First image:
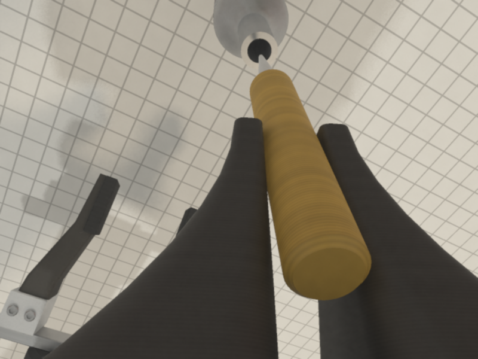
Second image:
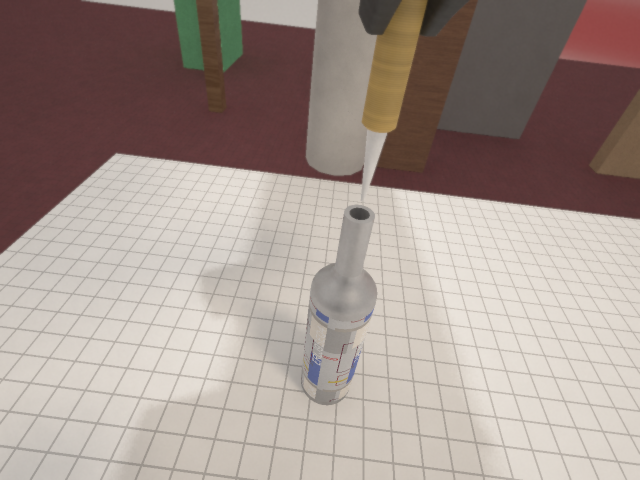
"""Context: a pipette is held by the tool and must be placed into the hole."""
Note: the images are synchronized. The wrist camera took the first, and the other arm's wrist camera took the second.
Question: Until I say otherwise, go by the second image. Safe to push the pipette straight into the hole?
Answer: Yes. It's lined up and straight, so slide it straight in.
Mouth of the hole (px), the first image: (259, 51)
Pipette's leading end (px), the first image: (261, 56)
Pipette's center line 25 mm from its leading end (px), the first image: (270, 87)
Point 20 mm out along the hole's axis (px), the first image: (265, 72)
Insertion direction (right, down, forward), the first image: [-0.04, -0.54, 0.84]
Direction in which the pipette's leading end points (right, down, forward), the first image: [-0.04, -0.54, 0.84]
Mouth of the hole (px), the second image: (359, 213)
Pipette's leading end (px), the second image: (362, 200)
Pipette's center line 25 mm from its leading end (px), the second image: (377, 131)
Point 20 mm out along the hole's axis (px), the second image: (369, 163)
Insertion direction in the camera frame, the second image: [-0.09, 0.75, 0.66]
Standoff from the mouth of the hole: 6 mm
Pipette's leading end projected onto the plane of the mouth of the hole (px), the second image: (359, 213)
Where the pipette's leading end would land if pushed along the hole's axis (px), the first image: (259, 51)
